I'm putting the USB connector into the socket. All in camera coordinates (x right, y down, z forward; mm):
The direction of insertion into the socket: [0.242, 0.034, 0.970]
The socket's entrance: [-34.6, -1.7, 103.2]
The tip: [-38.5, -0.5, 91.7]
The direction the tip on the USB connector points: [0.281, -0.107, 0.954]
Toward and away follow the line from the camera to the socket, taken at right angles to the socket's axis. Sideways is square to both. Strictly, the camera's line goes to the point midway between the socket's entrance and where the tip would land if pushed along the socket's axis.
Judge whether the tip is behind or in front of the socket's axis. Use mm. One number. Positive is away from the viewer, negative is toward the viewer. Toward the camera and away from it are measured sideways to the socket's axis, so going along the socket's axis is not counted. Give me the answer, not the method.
0.8
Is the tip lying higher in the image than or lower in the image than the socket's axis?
lower
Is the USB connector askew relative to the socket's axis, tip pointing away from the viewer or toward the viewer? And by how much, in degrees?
2 degrees toward
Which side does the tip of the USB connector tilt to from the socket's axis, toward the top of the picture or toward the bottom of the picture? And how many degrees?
8 degrees up
